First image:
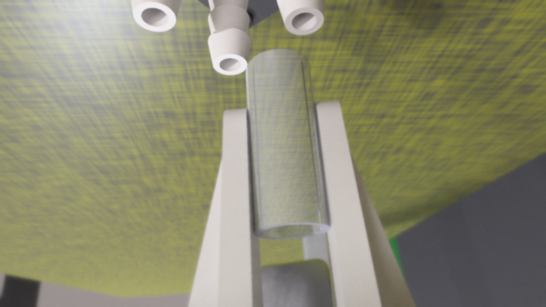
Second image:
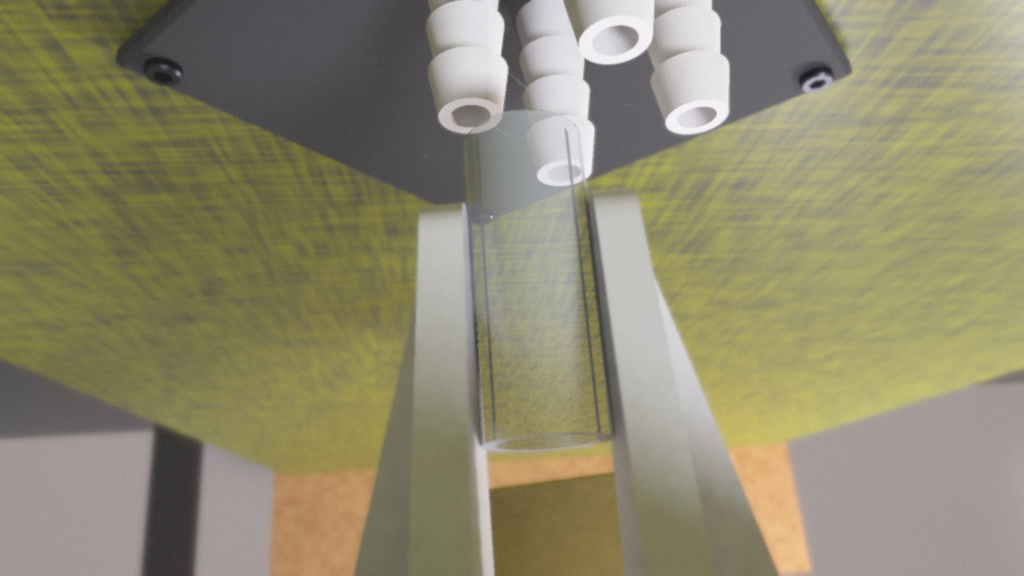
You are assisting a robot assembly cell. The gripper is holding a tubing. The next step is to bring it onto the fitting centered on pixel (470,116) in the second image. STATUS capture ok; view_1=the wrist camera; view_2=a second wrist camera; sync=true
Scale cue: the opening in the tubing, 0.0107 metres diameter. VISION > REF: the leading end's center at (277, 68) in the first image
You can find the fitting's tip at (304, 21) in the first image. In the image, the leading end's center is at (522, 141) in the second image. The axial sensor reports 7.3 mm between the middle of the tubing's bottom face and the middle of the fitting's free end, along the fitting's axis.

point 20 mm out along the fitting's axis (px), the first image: (314, 105)
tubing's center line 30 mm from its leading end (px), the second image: (543, 396)
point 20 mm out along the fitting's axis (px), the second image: (479, 263)
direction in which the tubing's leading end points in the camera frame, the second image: [-0.07, -0.94, 0.33]
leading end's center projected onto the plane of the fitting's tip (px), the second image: (517, 87)
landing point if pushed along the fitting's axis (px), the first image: (275, 41)

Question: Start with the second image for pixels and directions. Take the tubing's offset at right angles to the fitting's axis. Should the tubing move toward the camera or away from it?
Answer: away

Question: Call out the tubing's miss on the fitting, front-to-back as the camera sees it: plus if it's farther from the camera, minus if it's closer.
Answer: -5 mm

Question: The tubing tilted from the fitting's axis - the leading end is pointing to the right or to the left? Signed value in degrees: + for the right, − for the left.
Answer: 0
